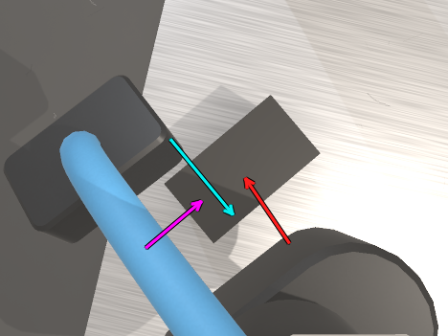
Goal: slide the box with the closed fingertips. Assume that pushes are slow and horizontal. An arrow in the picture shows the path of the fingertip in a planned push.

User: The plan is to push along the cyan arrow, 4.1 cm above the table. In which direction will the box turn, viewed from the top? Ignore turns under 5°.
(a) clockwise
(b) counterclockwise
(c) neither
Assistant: b

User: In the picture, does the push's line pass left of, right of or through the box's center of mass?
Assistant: Left of it

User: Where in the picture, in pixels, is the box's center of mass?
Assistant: (240, 169)

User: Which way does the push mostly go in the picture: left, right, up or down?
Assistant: down

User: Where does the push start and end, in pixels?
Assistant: From (171, 139) to (232, 214)
